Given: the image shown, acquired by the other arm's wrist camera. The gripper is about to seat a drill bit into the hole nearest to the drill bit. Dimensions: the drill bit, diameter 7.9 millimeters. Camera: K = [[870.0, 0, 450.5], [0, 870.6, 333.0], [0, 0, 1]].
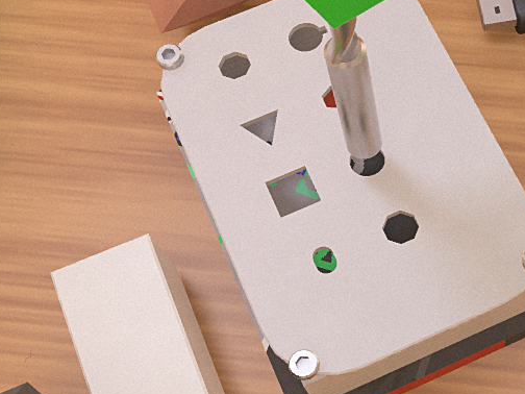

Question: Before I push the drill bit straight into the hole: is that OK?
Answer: Yes. It's lined up and straight, so guide it straight in.
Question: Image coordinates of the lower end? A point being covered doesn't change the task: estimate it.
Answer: [364, 145]
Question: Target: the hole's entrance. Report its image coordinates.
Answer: [367, 160]
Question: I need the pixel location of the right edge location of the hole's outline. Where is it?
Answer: [384, 156]
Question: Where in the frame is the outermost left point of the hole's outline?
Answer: [349, 163]
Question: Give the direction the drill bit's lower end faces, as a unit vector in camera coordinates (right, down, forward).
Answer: [0.02, 0.32, 0.95]
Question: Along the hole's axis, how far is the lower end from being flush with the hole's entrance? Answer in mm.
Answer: 6.6 mm
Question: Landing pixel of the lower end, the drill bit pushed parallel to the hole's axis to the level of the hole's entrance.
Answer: [367, 160]
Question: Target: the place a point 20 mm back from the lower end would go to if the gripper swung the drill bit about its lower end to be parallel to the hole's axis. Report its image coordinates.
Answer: [353, 92]
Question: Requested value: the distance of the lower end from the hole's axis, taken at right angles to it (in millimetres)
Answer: 0.1
